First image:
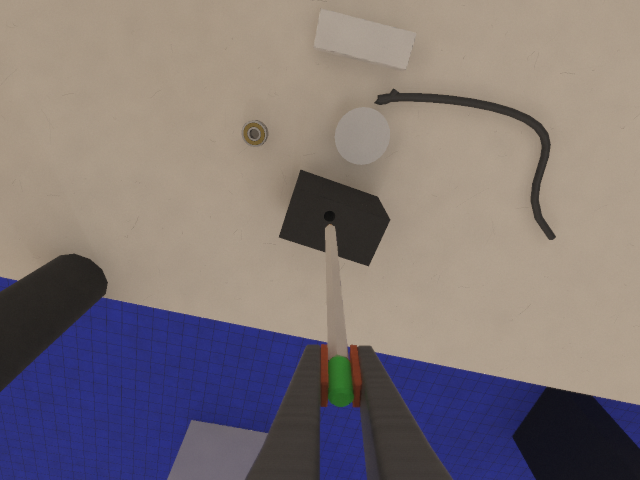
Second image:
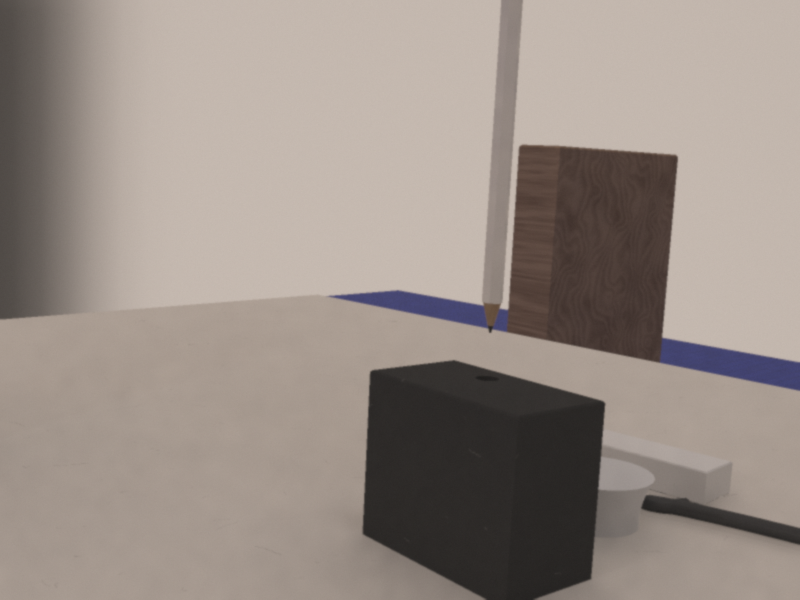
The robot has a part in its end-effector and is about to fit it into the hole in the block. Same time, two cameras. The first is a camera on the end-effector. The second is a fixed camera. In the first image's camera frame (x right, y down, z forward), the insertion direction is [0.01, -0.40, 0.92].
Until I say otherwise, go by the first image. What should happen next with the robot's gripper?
It's lined up and straight, so guide it straight in.
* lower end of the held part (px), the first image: [330, 223]
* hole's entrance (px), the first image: [329, 216]
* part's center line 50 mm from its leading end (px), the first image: [332, 255]
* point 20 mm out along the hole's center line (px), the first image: [330, 225]
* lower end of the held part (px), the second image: [490, 333]
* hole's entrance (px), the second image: [487, 378]
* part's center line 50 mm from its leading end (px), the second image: [499, 193]
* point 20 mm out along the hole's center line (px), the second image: [490, 323]
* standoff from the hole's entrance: 0.0166 m
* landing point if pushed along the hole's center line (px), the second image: [487, 378]
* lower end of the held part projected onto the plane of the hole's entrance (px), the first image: [329, 216]
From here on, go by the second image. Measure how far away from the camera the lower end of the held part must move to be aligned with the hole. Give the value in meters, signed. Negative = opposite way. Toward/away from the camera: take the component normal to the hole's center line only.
-0.0002
